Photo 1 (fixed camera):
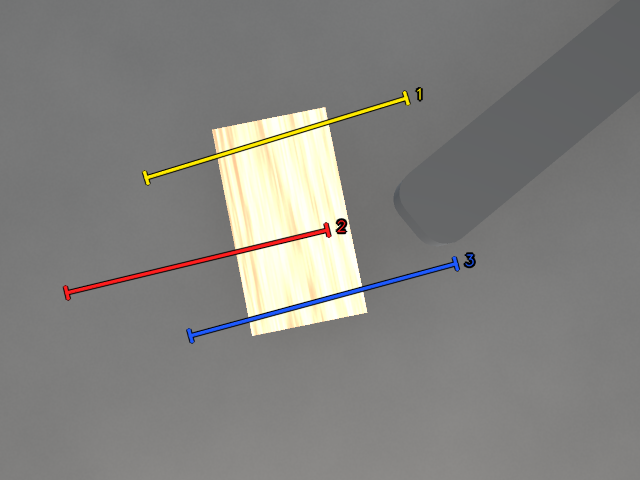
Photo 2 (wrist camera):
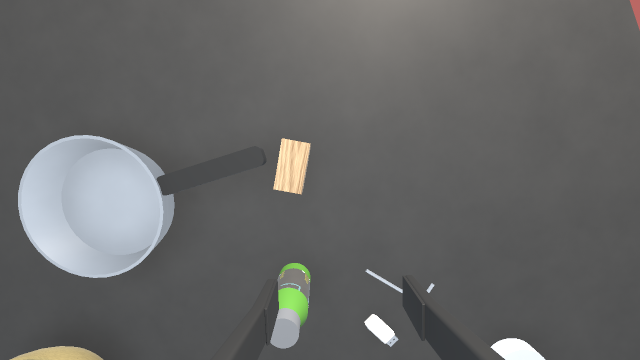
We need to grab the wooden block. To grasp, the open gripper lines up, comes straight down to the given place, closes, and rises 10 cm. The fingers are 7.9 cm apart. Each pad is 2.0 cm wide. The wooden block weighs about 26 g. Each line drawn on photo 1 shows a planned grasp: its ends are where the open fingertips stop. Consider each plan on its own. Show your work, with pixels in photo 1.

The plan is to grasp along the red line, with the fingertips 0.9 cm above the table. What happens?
Open fingertips: (66, 292) and (327, 230)
Way in: a finger hits the wooden block at (324, 190).
Answer: A finger hits the wooden block on the way in.

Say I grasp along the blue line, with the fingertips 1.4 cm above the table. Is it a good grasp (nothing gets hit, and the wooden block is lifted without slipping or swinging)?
Open fingertips: (190, 335) and (455, 263)
Way in: a finger hits the pan at (464, 224).
Answer: No.
